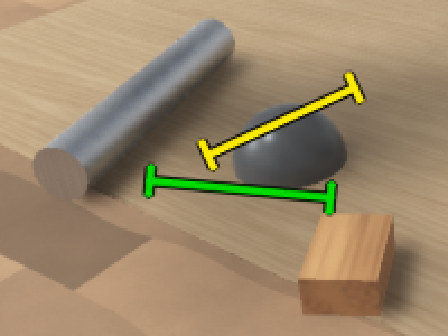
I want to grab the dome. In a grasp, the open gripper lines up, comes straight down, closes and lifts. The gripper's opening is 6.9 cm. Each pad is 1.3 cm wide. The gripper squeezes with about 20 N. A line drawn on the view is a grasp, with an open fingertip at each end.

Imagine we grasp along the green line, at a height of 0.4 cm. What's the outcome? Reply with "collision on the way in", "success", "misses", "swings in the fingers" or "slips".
misses
